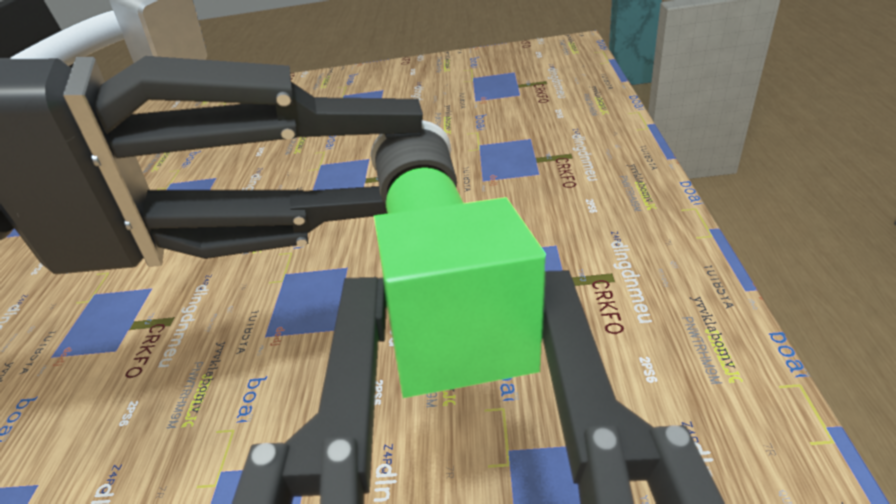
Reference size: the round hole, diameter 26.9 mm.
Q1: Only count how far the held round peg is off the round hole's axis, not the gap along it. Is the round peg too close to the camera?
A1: Yes.
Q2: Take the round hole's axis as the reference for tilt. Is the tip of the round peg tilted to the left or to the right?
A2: The tip is tilted to the left.
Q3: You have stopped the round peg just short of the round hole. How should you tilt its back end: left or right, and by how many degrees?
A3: Left, 3°
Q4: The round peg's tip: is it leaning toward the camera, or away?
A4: away
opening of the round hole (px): [419, 188]
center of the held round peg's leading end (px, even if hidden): [421, 200]
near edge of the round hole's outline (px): [413, 165]
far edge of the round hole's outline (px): [423, 209]
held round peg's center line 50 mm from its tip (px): [448, 272]
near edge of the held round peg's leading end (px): [414, 172]
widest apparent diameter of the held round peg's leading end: 61 px
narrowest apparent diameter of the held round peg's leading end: 54 px
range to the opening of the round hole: 22.6 cm
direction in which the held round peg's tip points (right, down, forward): [-0.20, -0.50, 0.84]
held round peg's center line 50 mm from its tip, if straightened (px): [447, 315]
